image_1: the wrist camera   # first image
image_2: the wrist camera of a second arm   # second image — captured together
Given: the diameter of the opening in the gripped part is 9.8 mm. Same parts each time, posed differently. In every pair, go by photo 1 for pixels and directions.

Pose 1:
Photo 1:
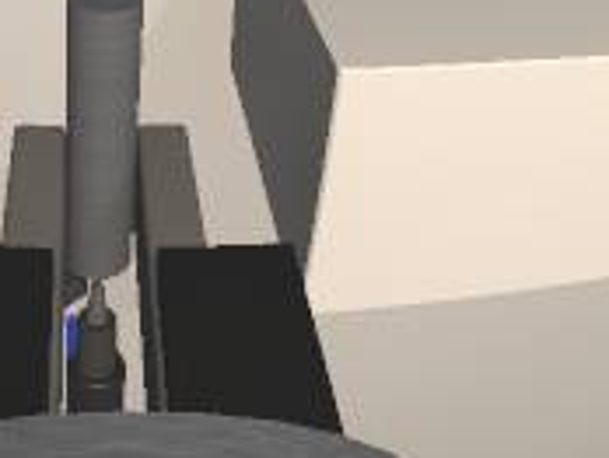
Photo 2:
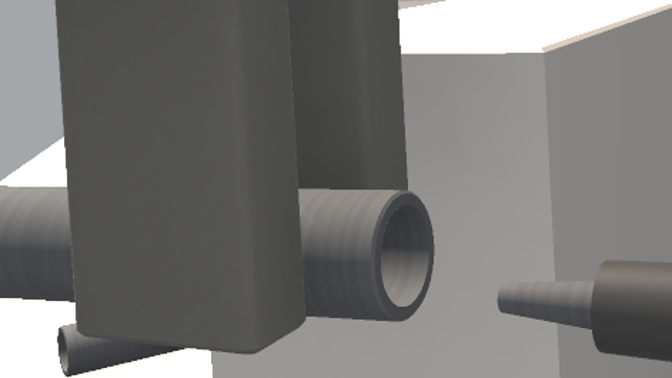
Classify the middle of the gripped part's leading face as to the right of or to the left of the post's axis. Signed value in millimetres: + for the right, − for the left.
0
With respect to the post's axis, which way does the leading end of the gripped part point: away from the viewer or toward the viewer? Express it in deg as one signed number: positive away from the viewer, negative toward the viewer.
-2

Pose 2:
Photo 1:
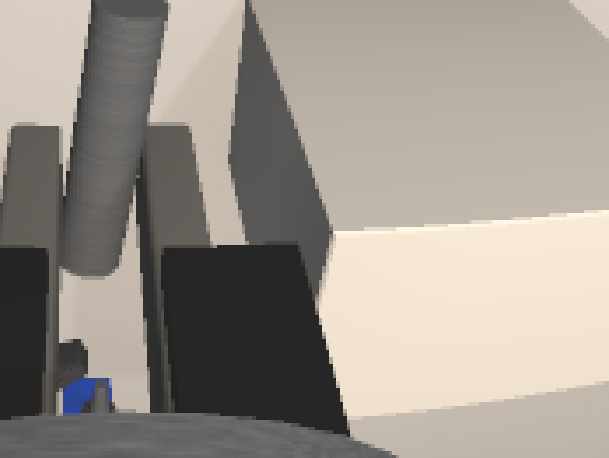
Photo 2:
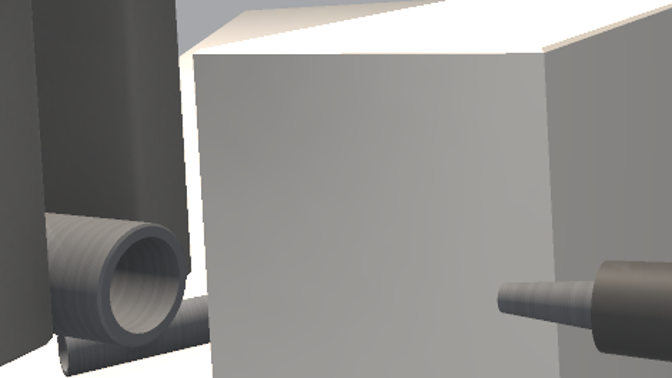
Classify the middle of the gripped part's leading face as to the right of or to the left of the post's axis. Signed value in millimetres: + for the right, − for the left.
-4
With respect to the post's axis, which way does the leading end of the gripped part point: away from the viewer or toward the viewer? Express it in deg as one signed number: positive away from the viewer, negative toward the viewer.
0

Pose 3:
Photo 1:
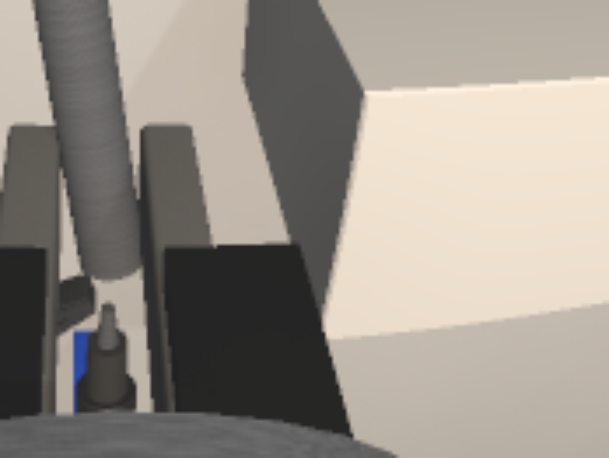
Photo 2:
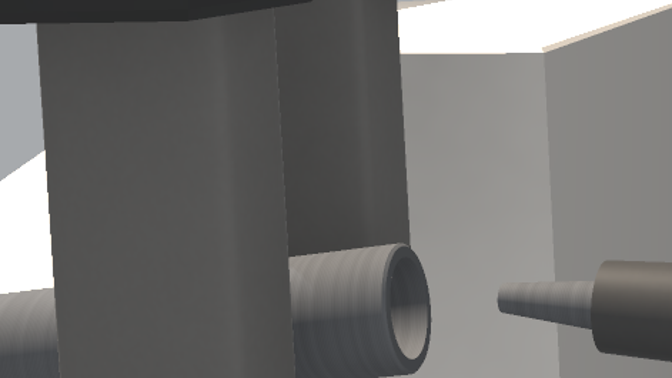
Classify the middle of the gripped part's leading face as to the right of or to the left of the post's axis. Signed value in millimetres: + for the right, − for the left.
1
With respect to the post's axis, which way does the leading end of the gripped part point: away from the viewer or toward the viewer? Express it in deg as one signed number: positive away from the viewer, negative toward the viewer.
-8

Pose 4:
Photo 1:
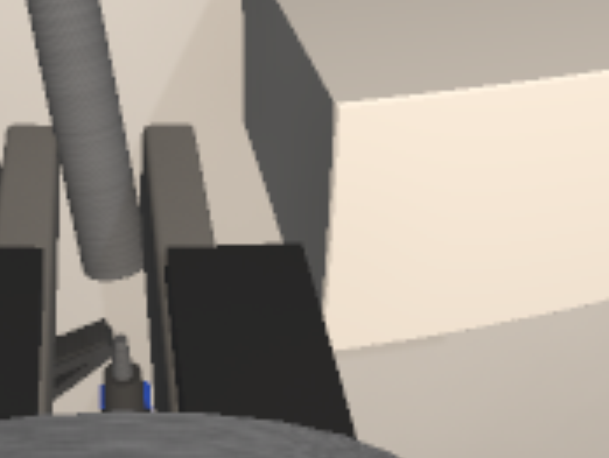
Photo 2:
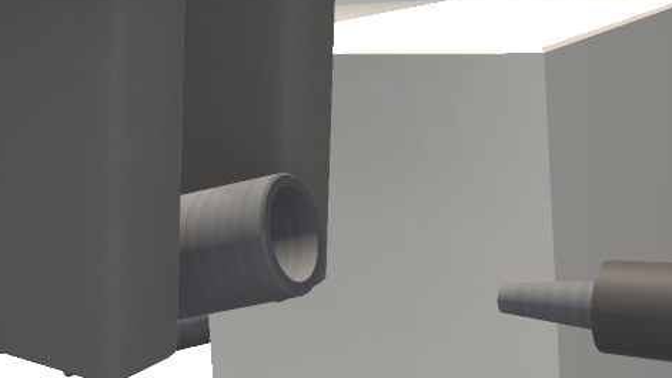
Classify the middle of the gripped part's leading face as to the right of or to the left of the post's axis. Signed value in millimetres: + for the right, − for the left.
0
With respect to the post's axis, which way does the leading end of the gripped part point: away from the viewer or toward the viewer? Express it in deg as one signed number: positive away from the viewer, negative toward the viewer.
-12

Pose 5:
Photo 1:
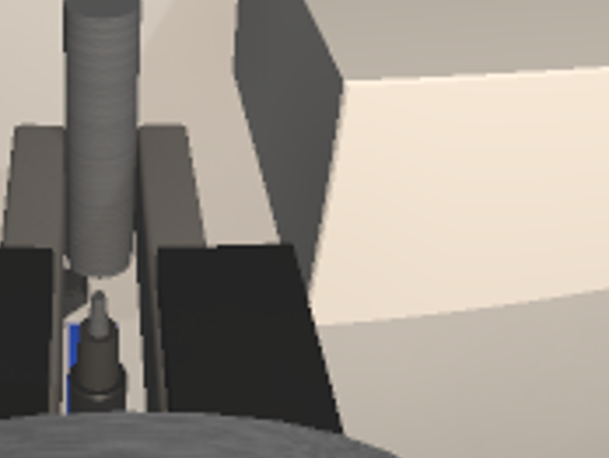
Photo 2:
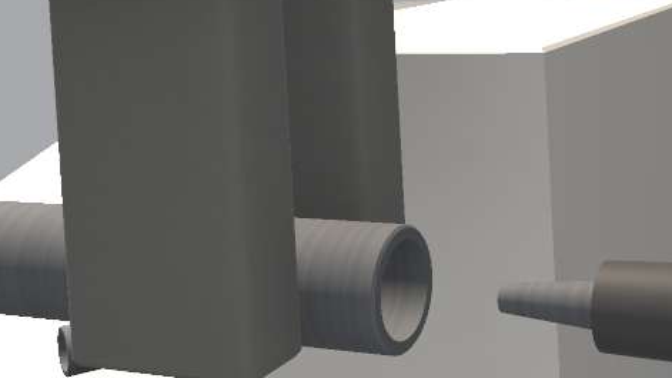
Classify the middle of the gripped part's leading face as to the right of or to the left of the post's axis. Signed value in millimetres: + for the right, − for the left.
0
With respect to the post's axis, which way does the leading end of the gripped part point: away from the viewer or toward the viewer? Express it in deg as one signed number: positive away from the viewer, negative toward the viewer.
0

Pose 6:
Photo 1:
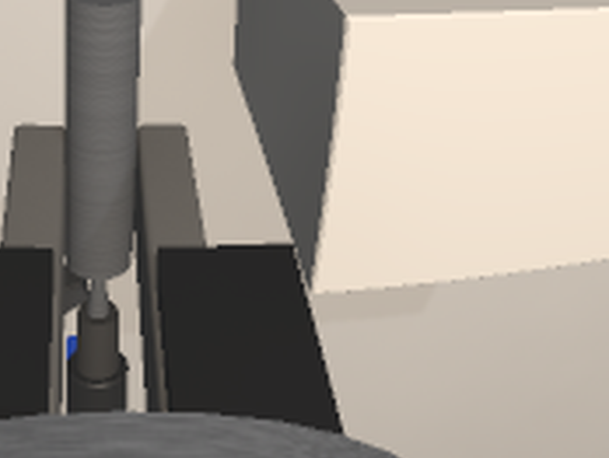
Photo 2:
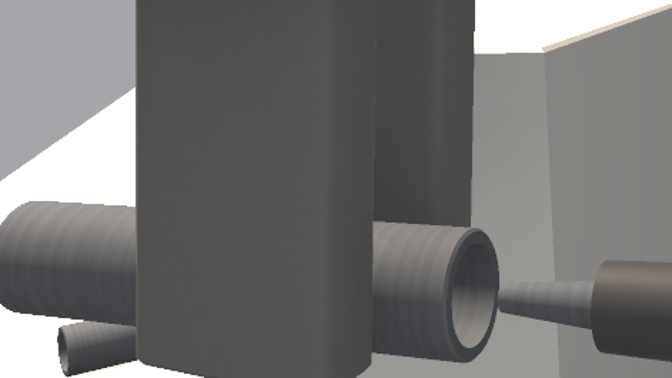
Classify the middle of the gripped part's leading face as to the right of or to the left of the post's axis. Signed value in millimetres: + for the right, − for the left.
0
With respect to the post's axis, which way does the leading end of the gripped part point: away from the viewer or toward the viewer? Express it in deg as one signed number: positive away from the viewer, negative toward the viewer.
0
